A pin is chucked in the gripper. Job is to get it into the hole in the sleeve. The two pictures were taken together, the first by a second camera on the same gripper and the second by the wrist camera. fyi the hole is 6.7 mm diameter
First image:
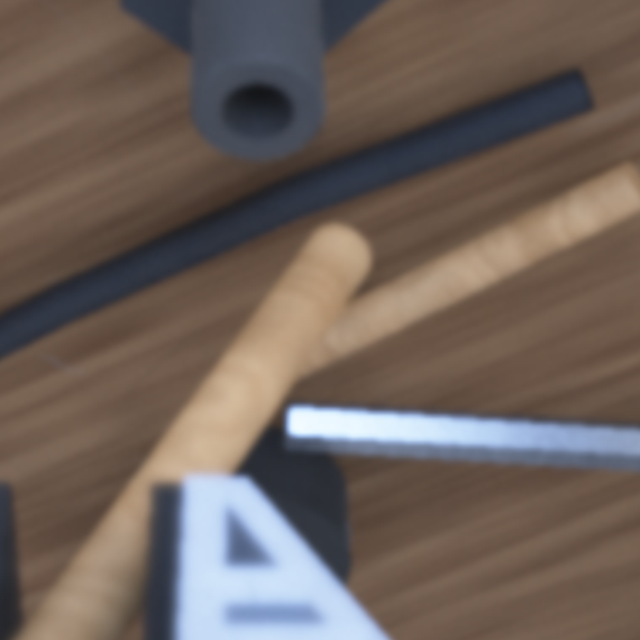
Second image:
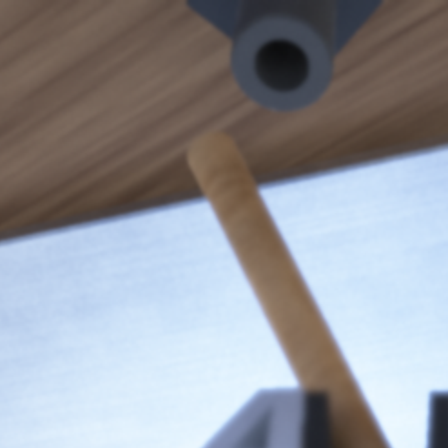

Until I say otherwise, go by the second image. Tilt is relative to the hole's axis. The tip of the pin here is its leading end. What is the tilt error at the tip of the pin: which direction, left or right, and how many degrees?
Left, 26°
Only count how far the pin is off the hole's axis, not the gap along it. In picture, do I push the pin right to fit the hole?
Yes
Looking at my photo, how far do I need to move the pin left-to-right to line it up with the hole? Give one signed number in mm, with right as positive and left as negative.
+6.6 mm
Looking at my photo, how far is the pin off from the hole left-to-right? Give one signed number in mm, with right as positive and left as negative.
-6.6 mm
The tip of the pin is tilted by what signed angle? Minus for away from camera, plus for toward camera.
+5°
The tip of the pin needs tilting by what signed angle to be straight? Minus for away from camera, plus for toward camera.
-5°
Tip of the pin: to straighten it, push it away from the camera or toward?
Away
